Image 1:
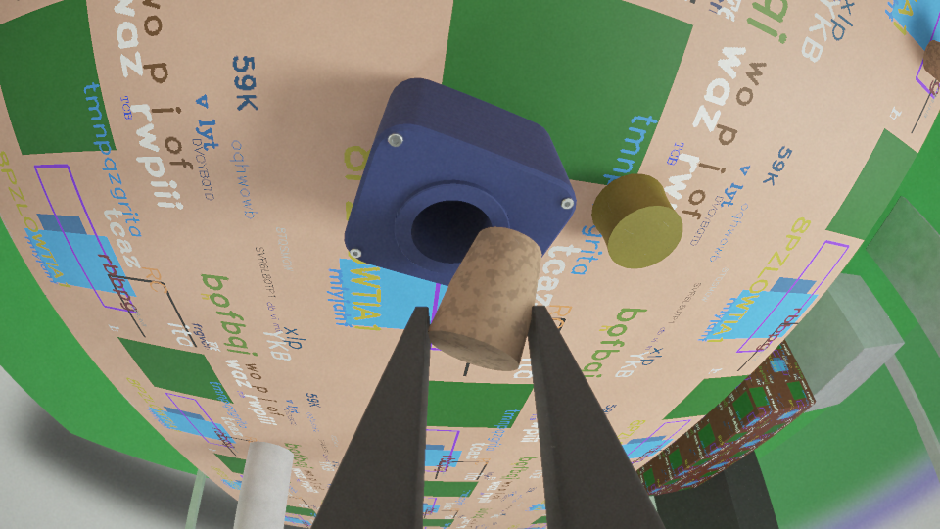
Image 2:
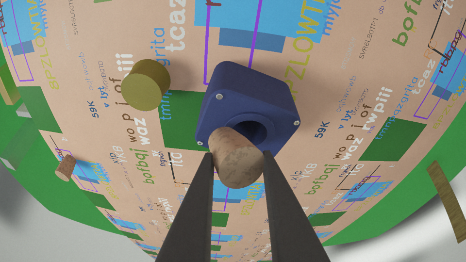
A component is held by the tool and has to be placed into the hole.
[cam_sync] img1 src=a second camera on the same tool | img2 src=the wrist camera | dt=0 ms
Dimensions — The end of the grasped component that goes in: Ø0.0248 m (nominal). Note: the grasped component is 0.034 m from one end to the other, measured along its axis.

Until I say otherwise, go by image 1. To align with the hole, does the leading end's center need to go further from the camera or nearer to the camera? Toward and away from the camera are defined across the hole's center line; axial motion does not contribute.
nearer
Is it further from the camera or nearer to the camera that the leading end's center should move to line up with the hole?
nearer
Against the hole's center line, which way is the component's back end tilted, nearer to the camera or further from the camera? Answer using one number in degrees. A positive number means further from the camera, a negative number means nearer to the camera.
17
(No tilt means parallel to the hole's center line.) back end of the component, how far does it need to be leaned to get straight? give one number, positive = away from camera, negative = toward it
-17°
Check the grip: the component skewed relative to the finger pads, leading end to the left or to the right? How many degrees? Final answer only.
right, 20°
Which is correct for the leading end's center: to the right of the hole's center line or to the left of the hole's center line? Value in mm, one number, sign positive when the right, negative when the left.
16.9
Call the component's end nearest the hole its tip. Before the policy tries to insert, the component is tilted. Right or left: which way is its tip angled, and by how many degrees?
Right, 23 degrees
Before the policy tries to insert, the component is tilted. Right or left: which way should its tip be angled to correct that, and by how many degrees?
Left, 23 degrees
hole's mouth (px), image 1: [452, 233]
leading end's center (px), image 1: [509, 247]
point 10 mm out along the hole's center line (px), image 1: [452, 255]
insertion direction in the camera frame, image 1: [-0.04, -0.68, 0.73]
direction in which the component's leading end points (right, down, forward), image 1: [0.33, -0.83, 0.45]
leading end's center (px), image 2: [223, 140]
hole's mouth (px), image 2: [248, 134]
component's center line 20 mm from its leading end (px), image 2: [233, 155]
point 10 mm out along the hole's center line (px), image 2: [249, 145]
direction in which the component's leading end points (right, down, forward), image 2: [-0.34, -0.37, 0.86]
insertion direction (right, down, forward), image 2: [0.01, -0.68, 0.73]
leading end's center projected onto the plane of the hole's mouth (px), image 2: [223, 134]
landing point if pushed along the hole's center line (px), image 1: [506, 234]
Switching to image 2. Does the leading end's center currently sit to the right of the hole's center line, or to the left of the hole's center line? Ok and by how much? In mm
left, 17.1 mm
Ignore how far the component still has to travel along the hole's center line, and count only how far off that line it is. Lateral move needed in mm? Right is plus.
17.1 mm
